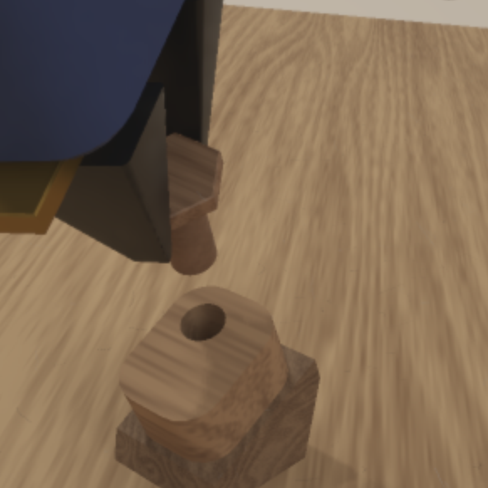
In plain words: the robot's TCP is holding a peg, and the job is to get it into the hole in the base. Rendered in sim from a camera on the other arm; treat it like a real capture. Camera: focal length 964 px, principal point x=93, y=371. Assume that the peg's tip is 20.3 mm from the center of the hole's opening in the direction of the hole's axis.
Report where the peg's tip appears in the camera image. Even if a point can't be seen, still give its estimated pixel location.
x=193, y=257

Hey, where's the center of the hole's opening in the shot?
x=202, y=322

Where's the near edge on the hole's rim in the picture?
x=209, y=338

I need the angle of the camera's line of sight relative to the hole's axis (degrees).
41 degrees

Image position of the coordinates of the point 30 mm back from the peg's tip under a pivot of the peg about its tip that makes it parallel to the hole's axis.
x=165, y=184

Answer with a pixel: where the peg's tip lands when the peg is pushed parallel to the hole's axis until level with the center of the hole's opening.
x=210, y=300

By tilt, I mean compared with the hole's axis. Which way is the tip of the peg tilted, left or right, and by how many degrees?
Left, 2 degrees

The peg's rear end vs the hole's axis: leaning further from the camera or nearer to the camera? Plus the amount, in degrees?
Nearer, 8 degrees

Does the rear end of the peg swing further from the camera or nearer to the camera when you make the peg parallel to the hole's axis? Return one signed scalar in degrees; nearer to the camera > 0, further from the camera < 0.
-8

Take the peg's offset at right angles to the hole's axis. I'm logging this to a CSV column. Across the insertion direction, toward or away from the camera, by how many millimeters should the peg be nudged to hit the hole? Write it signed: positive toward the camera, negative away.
7

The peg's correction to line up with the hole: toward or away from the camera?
Toward

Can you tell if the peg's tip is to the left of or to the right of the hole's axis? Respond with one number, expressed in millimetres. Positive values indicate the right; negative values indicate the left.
+5

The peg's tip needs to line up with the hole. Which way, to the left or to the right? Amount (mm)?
Left, 5 mm
